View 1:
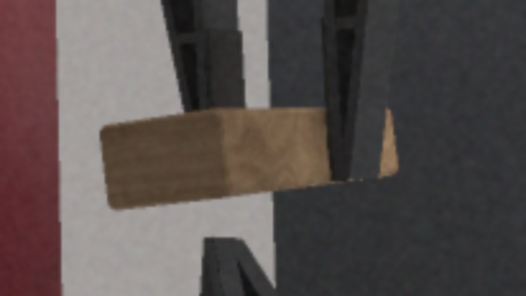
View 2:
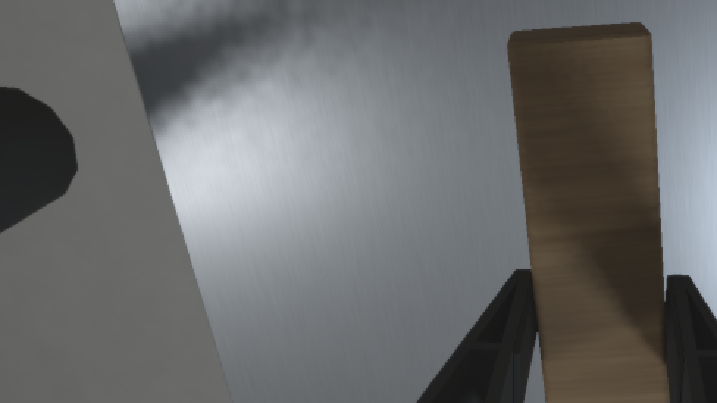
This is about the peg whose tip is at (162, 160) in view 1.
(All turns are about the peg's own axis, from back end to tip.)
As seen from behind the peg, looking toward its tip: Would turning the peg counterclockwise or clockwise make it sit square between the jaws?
Counterclockwise
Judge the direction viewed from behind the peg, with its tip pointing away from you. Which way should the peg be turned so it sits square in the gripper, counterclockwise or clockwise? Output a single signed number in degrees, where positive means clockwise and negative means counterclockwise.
-5
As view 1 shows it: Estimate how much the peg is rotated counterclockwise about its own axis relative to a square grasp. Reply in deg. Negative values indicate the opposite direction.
5
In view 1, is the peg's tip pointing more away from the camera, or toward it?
Toward
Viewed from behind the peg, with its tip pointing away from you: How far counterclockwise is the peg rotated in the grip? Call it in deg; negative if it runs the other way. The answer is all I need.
-5
